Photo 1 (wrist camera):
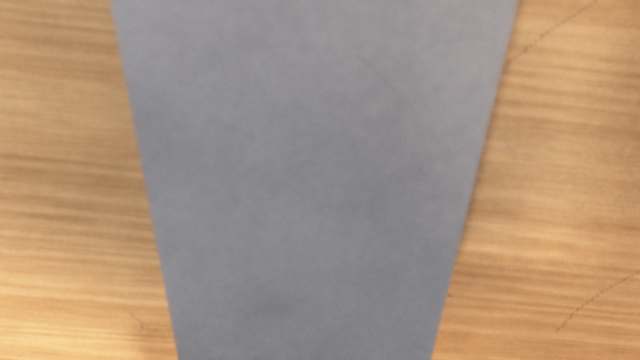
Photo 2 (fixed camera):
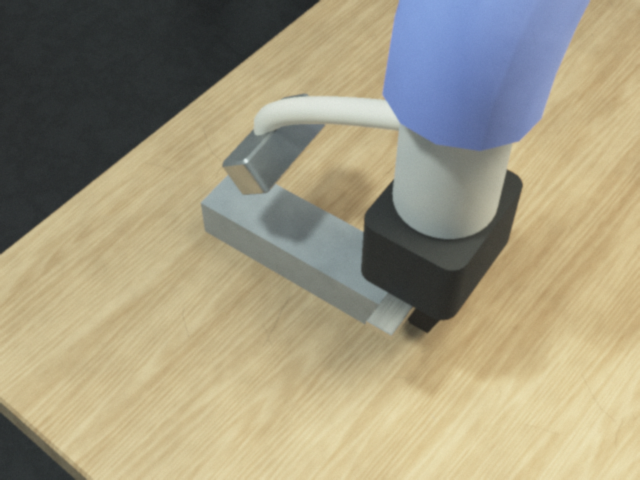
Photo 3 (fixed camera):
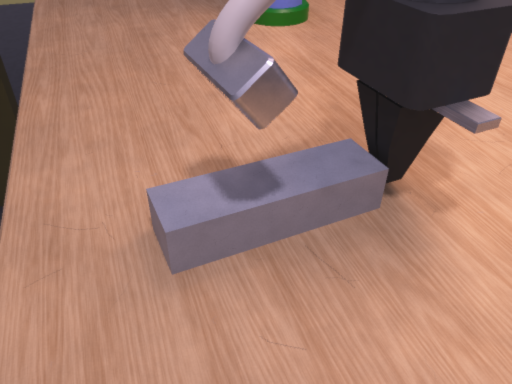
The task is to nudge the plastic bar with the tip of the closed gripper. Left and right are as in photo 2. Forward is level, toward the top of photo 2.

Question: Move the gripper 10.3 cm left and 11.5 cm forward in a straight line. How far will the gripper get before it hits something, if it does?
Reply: About 0.7 cm
